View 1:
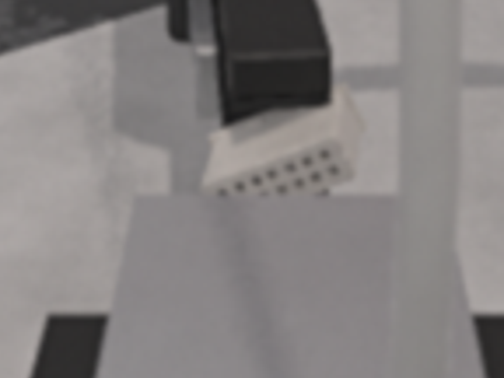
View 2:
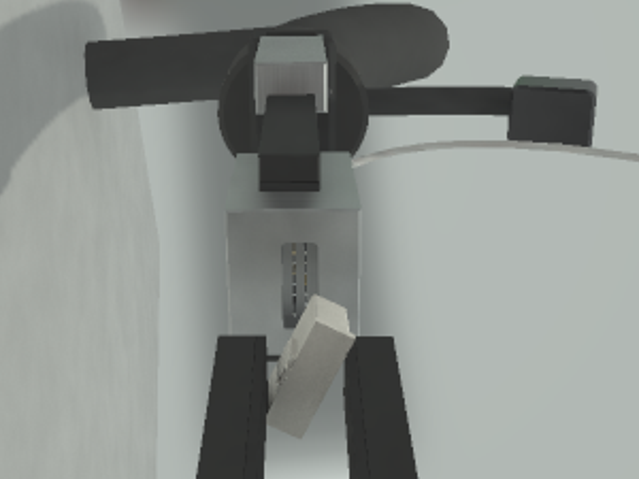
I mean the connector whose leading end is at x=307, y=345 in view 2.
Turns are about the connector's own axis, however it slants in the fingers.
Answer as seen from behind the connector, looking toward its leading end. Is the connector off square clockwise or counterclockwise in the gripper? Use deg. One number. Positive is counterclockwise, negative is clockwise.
-26
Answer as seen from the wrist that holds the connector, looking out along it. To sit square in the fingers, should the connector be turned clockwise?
no
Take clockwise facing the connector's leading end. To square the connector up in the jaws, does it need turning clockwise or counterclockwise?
clockwise
